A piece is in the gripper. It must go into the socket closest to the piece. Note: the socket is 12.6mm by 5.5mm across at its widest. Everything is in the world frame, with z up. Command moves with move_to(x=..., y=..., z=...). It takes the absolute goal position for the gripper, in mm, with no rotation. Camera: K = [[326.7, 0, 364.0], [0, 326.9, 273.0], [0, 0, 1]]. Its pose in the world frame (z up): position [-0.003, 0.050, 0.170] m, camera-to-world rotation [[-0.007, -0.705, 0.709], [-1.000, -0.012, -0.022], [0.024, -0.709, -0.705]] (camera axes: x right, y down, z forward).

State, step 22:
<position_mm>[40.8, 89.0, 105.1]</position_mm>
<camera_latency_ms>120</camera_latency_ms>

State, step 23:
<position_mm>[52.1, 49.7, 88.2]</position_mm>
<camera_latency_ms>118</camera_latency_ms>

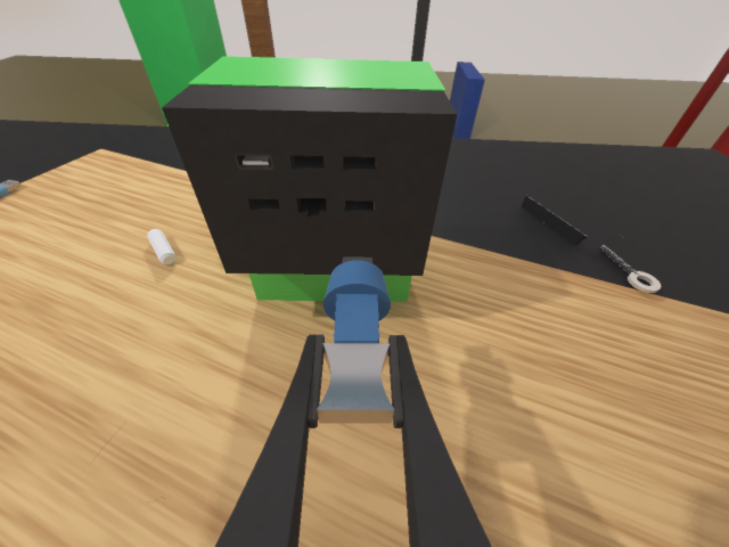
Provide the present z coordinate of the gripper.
88.2

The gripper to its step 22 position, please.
move_to(x=40.8, y=89.0, z=105.1)

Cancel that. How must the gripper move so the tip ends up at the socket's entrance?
move_to(x=80.1, y=49.3, z=93.8)
